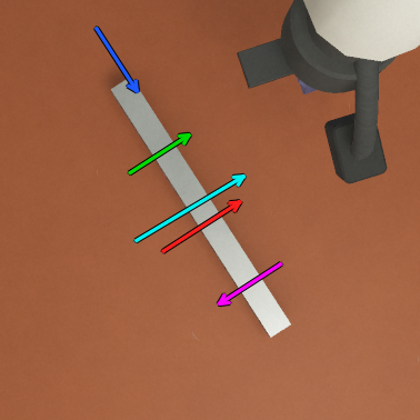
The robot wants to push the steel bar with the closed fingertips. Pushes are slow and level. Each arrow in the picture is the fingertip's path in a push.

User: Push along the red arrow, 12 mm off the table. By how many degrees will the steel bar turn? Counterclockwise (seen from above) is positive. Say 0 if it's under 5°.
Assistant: 21
